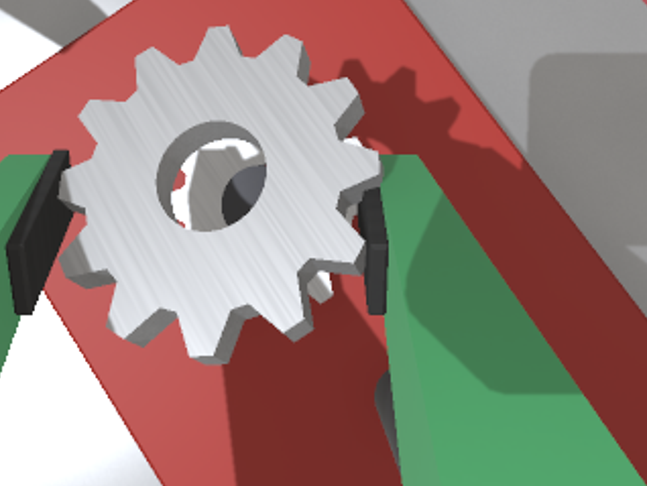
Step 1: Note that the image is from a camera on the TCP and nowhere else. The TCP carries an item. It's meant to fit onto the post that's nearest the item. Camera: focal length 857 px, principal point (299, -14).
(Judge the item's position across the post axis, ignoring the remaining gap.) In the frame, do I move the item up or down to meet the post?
down

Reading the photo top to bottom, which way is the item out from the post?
Toward the top

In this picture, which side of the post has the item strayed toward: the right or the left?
It has strayed toward the left.

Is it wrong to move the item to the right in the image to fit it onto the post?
No

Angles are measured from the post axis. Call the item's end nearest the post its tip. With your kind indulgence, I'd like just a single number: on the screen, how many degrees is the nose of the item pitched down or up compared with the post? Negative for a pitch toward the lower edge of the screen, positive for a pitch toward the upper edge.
-18°

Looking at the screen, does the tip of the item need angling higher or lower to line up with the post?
Higher

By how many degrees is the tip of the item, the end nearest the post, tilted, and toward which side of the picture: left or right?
11° to the right

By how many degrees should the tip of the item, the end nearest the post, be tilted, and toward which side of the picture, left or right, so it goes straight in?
11° to the left
